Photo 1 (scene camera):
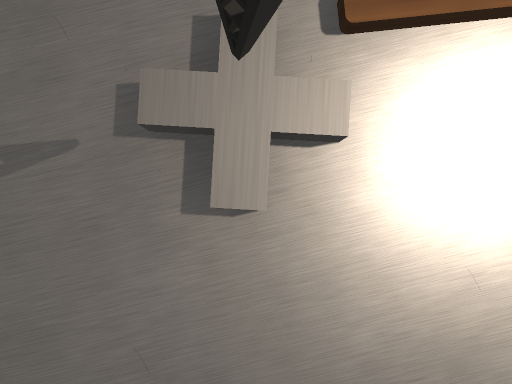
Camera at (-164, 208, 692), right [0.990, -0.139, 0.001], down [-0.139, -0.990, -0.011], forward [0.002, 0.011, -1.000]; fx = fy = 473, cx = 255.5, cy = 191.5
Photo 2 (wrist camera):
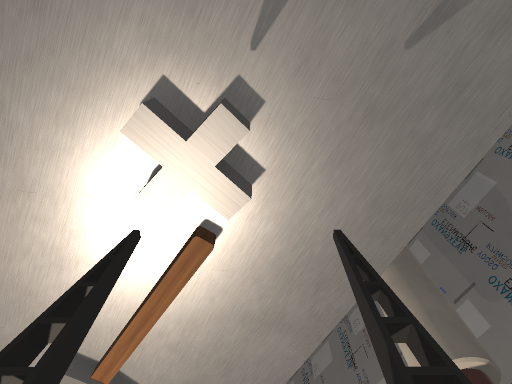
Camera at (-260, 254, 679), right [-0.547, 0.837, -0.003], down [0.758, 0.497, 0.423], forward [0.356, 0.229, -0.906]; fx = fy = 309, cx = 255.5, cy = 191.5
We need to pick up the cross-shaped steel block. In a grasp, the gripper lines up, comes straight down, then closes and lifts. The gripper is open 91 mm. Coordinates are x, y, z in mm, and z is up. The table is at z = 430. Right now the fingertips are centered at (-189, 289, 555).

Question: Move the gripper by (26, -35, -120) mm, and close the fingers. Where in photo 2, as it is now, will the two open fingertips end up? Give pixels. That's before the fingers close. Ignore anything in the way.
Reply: (137, 157) and (247, 156)

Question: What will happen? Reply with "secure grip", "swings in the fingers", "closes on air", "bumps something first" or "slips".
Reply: secure grip
